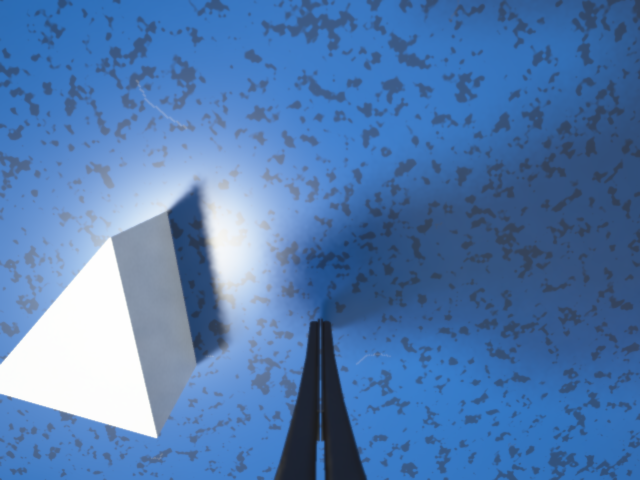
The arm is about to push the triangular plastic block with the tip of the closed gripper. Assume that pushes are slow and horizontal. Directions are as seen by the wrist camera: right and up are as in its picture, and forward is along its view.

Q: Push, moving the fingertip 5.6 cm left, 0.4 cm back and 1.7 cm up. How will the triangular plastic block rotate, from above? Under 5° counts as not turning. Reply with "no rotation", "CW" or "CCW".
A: CCW
